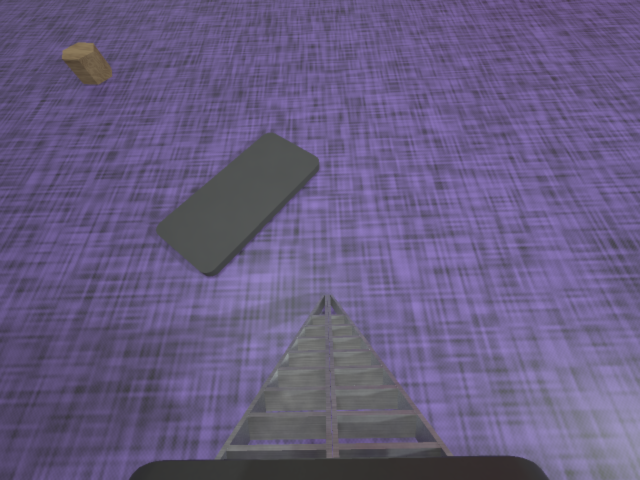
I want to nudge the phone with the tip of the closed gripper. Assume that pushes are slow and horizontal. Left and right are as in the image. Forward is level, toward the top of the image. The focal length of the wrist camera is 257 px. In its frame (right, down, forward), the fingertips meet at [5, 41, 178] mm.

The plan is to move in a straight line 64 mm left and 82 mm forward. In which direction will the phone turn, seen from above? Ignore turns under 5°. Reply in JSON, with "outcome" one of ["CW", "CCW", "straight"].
{"outcome": "straight"}

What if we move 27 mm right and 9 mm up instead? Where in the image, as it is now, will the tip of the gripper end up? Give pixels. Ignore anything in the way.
[368, 296]
